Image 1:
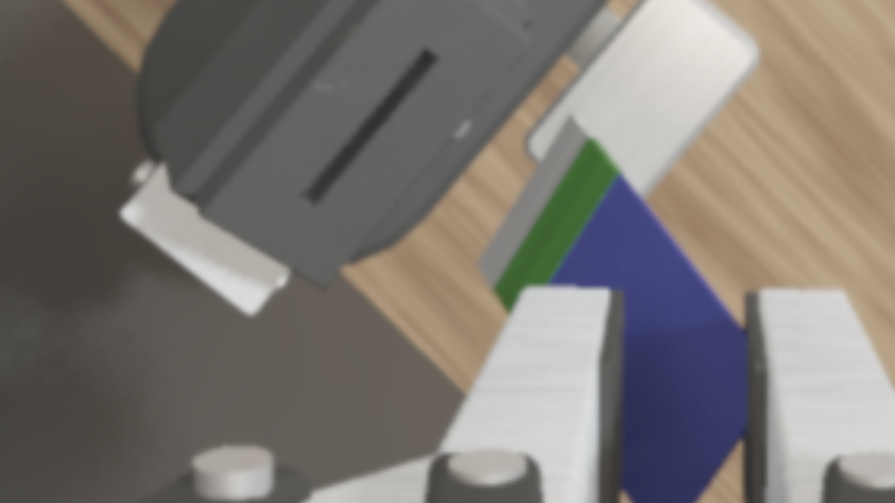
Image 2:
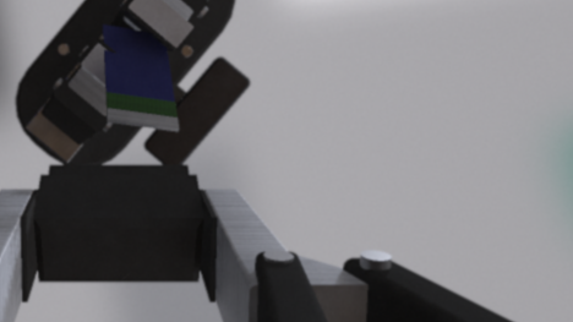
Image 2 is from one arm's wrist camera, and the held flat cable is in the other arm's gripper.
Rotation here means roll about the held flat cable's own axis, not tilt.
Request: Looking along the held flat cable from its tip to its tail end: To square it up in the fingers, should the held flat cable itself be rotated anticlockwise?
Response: No
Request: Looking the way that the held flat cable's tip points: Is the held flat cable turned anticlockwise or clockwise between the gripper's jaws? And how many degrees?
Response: Clockwise, 36°
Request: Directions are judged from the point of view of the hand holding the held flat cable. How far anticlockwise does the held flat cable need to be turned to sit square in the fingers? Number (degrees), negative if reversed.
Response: 36
